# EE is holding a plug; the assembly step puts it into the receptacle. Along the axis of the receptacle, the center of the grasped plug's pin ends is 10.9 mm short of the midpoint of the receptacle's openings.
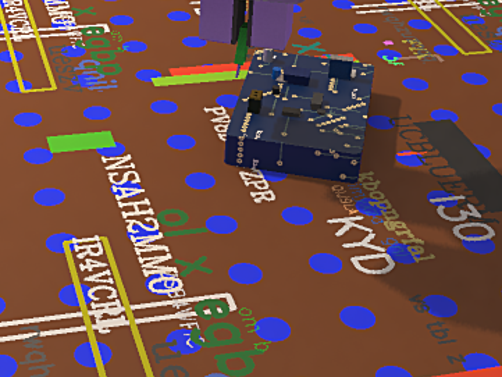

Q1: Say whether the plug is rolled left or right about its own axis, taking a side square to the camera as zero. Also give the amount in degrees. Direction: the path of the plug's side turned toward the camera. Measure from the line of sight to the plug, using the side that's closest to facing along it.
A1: Can't tell exactly from this view: probably between 46° left and 28° right. I'd look again from closer, or from another side.
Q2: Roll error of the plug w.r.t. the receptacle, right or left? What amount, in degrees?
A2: Unclear from this view: somewhere between 42° left and 32° right. A closer look or another angle would help.
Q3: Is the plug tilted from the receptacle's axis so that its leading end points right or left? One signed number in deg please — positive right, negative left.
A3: -6
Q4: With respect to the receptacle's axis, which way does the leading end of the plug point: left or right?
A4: left
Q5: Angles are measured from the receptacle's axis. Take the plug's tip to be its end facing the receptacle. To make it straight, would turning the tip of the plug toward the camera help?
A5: No
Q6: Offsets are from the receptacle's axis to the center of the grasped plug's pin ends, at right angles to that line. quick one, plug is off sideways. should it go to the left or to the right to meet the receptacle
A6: to the right
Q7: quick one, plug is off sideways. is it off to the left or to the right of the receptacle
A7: to the left
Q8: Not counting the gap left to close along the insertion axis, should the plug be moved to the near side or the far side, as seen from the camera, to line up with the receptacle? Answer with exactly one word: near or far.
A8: far
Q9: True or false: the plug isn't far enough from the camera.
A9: True
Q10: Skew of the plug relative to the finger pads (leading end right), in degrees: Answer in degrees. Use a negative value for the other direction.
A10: -6
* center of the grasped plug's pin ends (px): (237, 76)
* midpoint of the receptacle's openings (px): (255, 93)
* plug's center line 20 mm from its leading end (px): (246, 27)
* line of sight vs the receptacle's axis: 61°
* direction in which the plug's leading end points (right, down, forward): [-0.15, 0.91, 0.38]
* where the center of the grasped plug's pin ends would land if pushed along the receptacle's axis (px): (235, 101)
